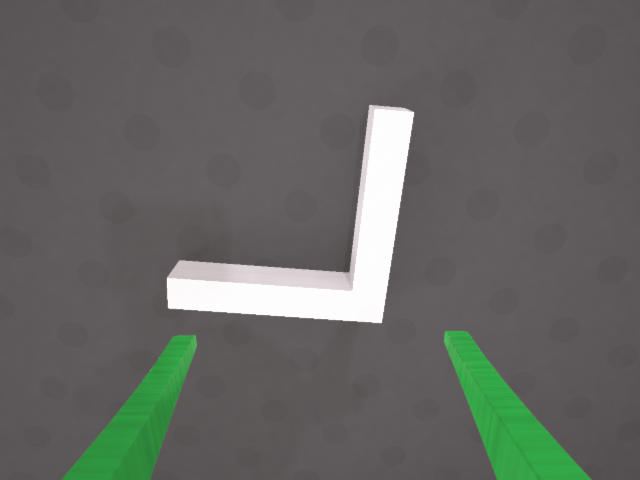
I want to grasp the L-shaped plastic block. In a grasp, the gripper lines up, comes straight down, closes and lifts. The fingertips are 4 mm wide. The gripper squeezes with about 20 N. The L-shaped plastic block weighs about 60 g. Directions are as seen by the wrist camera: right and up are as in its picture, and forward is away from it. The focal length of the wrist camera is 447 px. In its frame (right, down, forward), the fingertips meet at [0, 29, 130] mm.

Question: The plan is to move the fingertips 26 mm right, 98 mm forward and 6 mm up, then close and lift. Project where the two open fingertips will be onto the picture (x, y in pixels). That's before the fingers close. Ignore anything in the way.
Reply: [300, 285] and [441, 283]

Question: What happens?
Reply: A finger hits the L-shaped plastic block on the way in.

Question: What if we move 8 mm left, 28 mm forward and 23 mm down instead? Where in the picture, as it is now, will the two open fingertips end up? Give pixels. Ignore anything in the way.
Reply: [196, 387] and [400, 383]

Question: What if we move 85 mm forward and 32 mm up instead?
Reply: [245, 233] and [395, 231]

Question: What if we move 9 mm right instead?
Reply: [228, 340] and [477, 336]

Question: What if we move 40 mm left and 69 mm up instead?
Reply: [57, 101] and [306, 98]

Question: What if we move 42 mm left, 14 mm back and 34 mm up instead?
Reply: [19, 220] and [298, 216]

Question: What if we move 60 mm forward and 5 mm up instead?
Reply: [235, 297] and [404, 294]

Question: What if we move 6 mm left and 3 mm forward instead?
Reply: [179, 338] and [423, 334]
